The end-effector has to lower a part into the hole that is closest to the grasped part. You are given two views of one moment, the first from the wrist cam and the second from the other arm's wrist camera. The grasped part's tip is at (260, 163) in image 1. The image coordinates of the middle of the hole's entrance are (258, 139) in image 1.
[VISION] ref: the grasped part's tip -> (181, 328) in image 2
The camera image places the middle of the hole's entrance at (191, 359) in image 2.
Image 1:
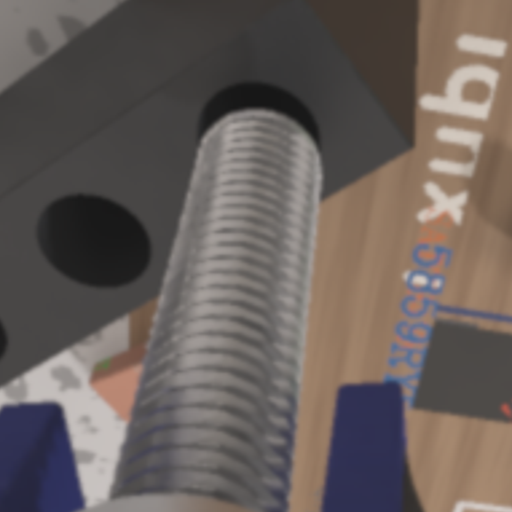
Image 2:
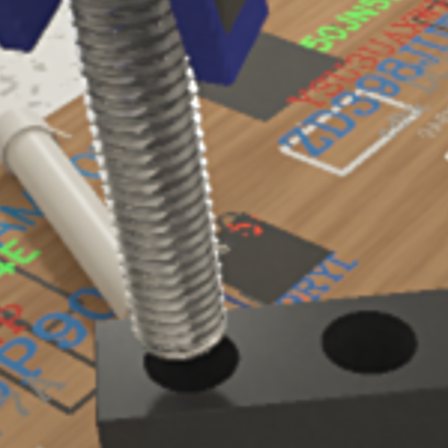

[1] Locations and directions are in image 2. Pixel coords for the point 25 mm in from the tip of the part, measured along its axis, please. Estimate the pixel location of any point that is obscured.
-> (164, 234)
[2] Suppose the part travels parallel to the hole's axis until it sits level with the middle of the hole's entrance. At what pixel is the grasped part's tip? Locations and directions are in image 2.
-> (184, 359)
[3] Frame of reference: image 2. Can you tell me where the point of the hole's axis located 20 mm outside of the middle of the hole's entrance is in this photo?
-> (184, 287)
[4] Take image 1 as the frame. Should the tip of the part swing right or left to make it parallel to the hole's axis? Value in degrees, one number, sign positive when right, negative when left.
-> 1
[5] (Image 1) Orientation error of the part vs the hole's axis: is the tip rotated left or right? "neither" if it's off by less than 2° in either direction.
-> neither
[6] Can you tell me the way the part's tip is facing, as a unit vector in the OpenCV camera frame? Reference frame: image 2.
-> [0.09, 0.70, 0.71]
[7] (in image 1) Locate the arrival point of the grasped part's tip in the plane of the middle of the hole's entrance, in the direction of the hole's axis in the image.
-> (266, 135)
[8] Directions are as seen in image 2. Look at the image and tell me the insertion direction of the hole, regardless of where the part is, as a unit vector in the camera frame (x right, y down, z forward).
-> [0.04, 0.72, 0.70]
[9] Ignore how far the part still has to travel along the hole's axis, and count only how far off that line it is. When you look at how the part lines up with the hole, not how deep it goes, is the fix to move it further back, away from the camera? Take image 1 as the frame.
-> Yes
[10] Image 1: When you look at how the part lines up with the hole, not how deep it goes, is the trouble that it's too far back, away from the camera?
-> No
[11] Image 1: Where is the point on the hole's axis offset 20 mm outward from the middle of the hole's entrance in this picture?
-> (243, 205)
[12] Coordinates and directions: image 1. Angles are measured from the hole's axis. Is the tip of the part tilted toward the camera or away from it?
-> away
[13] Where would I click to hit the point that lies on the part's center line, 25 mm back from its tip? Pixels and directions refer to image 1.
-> (245, 247)
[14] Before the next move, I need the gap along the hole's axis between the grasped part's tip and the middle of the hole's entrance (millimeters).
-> 9
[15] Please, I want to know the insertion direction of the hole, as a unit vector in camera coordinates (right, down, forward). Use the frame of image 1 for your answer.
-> [0.03, -0.69, 0.72]
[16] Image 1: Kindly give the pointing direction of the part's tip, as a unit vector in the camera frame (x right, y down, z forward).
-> [0.00, -0.66, 0.75]
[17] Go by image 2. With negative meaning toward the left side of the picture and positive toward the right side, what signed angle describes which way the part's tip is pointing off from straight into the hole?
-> +3°
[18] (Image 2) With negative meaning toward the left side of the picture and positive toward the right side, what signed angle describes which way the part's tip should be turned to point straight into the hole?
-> -3°
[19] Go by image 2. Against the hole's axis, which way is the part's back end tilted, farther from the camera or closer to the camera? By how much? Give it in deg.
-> 1° closer
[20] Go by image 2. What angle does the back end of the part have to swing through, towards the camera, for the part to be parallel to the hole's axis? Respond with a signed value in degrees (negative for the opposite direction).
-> -1
